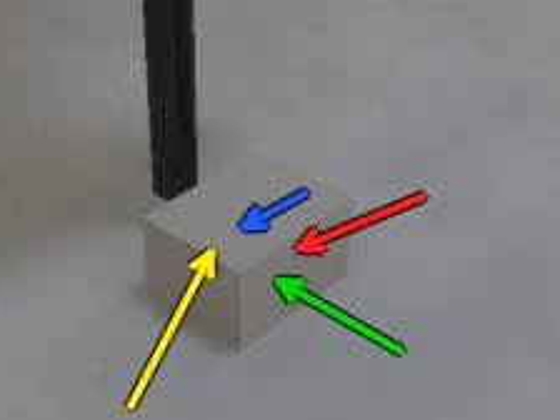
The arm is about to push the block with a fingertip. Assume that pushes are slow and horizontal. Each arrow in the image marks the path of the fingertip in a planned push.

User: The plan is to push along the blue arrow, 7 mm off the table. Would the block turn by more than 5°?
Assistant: Yes.
